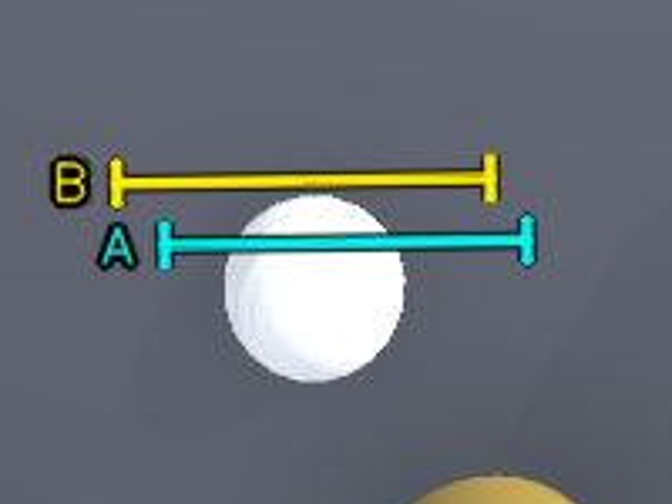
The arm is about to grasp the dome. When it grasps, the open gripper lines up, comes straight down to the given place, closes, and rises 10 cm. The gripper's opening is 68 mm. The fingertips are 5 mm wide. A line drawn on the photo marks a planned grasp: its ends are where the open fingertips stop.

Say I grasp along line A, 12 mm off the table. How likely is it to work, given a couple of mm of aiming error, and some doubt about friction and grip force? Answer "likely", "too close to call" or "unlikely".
unlikely
